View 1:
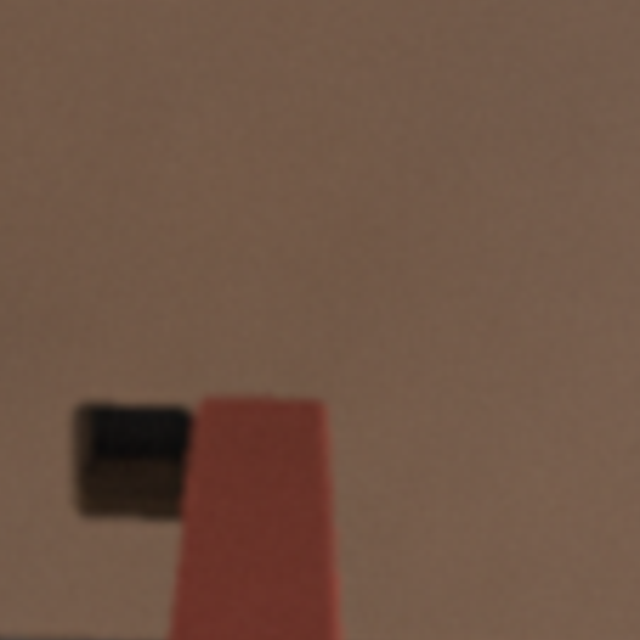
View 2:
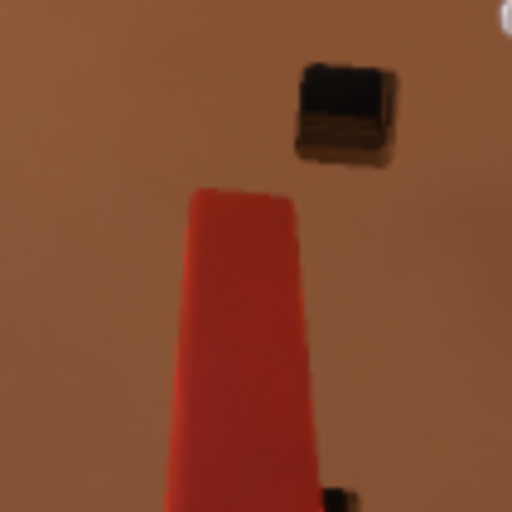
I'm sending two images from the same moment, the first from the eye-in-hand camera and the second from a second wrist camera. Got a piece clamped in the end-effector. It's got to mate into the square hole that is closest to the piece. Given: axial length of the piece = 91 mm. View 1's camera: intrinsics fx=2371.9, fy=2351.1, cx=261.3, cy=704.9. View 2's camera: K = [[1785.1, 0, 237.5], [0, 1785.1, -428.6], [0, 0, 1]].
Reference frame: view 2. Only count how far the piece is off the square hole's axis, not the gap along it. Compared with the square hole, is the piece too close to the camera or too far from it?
Too far
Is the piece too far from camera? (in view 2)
Yes
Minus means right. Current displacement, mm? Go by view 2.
15 mm
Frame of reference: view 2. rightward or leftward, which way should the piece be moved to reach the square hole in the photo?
rightward
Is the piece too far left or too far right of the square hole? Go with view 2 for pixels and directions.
left
